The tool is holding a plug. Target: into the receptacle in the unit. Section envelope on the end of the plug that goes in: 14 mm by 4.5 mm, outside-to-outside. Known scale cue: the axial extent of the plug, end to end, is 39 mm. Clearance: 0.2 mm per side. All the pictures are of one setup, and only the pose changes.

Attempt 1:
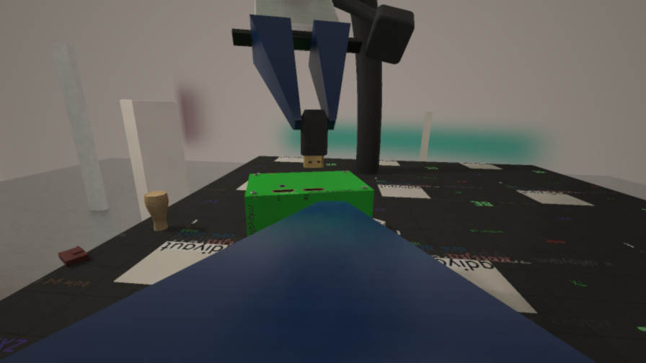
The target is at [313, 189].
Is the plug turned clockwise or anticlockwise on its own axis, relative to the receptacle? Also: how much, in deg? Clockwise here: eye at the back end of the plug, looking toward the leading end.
0.0°
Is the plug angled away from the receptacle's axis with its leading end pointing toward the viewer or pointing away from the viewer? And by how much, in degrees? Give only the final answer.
0.0°
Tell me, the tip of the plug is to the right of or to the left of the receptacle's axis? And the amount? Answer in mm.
0.0 mm
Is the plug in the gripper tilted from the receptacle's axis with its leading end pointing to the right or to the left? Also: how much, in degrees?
0.0°

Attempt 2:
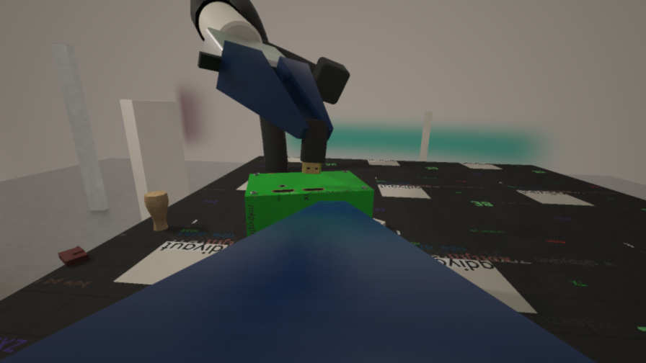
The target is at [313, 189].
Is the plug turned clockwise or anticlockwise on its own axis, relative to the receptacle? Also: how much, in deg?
clockwise, 1.1°
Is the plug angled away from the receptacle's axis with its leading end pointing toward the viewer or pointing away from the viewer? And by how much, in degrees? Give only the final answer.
toward, 0.4°
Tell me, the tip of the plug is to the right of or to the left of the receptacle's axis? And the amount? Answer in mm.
left, 1.7 mm
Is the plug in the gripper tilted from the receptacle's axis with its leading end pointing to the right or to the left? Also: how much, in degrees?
left, 4.4°

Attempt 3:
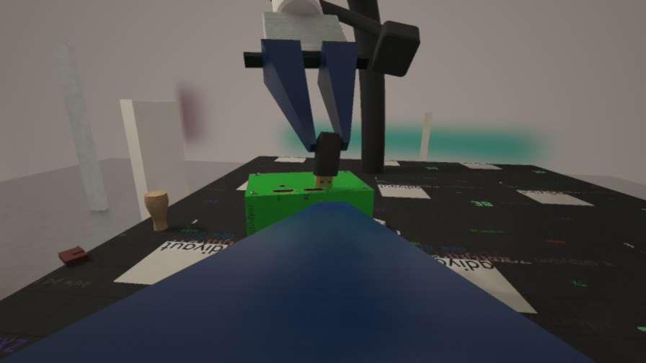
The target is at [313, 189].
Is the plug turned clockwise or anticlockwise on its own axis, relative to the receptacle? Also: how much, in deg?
anticlockwise, 13.0°
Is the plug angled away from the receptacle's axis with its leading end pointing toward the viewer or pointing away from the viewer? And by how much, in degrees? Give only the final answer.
toward, 1.2°
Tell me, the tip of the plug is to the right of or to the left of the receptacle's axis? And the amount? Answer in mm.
right, 7.4 mm
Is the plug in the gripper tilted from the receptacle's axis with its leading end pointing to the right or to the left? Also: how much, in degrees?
left, 5.2°

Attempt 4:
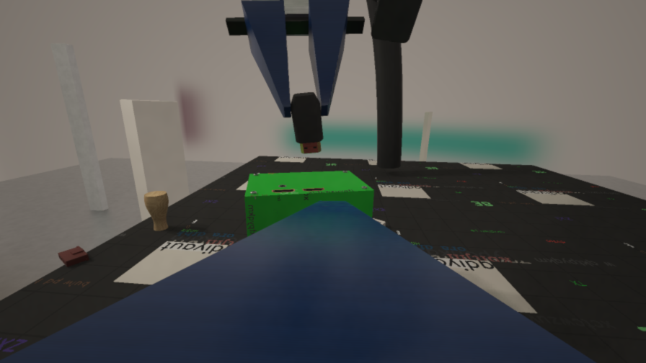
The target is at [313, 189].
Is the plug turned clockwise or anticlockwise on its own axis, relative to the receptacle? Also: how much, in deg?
clockwise, 12.1°
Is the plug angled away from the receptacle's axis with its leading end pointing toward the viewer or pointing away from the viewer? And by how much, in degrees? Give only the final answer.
away, 17.2°
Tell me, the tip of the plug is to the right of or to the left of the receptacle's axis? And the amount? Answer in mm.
left, 1.9 mm
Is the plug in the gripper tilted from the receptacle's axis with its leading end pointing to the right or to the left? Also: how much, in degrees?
right, 6.9°

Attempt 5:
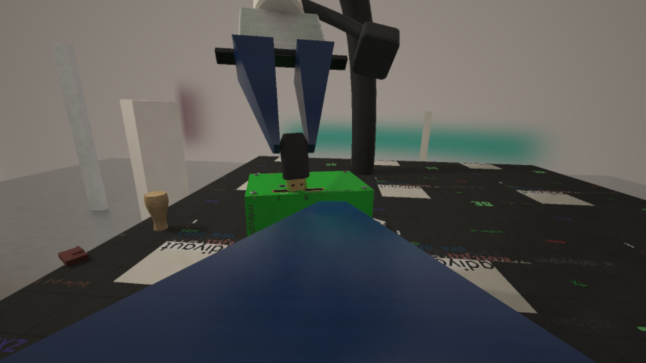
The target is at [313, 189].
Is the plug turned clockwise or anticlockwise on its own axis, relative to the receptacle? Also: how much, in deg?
anticlockwise, 3.0°
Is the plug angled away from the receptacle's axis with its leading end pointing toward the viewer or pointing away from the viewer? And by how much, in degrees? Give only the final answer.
away, 0.3°
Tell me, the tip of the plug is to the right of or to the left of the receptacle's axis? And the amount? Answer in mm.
left, 11.7 mm
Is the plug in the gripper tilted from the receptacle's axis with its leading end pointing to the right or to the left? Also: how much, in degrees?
right, 3.8°

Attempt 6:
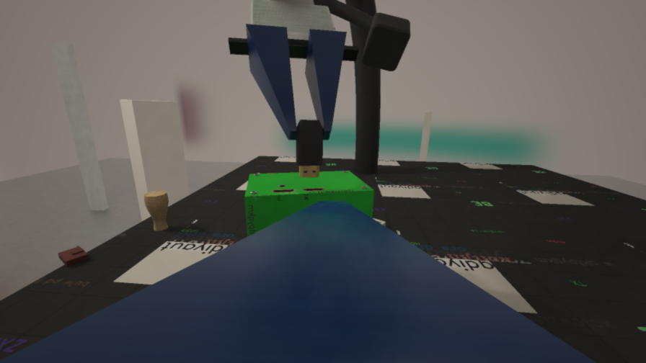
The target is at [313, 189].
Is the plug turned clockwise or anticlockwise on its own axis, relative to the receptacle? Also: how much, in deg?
clockwise, 2.2°
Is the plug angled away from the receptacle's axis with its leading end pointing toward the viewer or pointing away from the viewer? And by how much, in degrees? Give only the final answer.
0.0°
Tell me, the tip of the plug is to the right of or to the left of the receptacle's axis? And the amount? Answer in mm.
left, 3.2 mm
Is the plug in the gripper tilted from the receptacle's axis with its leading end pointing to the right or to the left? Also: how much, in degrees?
0.0°

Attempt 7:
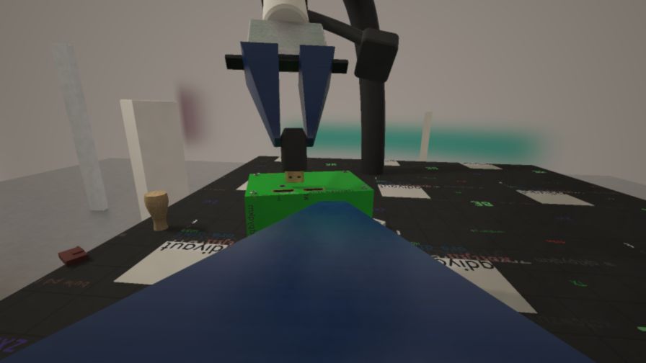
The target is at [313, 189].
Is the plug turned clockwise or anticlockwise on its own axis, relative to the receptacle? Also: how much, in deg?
clockwise, 3.1°
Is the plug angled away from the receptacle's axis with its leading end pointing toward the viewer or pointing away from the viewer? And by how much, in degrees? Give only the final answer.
toward, 3.6°
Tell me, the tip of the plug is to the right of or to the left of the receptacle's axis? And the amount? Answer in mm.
left, 13.9 mm
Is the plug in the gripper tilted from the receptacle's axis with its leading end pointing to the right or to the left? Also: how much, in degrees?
right, 0.8°

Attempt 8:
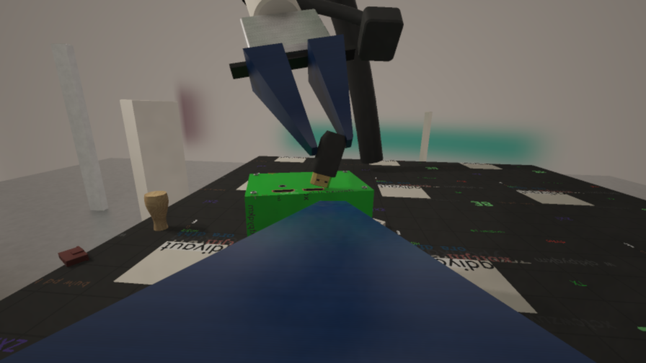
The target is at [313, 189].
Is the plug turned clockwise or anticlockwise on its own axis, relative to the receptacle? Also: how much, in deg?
anticlockwise, 2.7°
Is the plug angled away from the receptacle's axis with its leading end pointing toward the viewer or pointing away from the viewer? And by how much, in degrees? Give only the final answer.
toward, 4.4°
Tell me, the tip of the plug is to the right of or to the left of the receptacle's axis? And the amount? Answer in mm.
right, 4.2 mm
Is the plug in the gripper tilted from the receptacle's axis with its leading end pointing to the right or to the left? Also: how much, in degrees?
left, 16.3°
